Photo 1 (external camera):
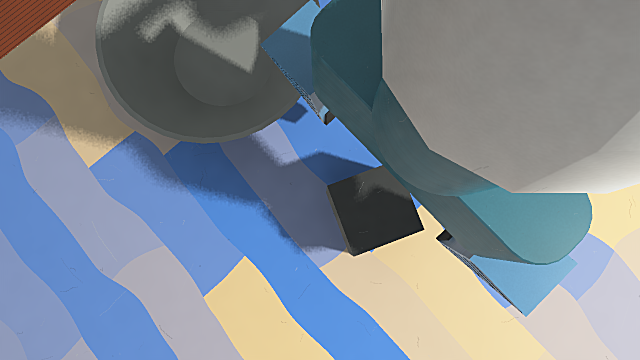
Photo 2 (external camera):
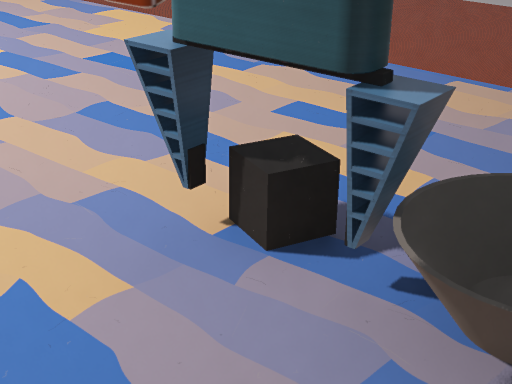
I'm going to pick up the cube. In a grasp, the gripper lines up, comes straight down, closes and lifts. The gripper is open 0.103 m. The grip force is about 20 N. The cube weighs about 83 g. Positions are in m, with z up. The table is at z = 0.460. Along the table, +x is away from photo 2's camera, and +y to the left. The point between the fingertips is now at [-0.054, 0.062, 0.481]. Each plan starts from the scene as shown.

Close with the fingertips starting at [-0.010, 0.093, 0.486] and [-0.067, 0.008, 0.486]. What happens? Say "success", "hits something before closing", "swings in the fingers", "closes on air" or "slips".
success

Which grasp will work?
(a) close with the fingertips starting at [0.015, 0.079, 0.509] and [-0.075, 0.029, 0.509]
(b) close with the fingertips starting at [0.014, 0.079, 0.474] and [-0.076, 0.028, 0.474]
(b)

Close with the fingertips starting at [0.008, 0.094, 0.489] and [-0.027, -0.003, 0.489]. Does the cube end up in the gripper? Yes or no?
No

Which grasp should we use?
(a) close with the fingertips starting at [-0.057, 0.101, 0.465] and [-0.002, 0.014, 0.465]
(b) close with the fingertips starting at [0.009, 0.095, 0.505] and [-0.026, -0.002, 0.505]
(a)

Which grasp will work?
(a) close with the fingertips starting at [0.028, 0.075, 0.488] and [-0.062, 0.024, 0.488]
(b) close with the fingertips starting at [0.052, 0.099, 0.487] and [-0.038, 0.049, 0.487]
(a)

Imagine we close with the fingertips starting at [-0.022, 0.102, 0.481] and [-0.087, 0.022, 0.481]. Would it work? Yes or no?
No

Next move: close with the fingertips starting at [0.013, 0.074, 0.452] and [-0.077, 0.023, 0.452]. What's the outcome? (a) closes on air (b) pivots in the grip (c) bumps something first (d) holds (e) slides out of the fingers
c

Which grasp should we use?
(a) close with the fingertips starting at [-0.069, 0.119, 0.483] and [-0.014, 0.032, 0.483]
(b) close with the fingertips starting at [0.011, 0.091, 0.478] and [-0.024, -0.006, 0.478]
(a)

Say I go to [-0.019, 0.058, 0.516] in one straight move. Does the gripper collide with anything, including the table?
No.
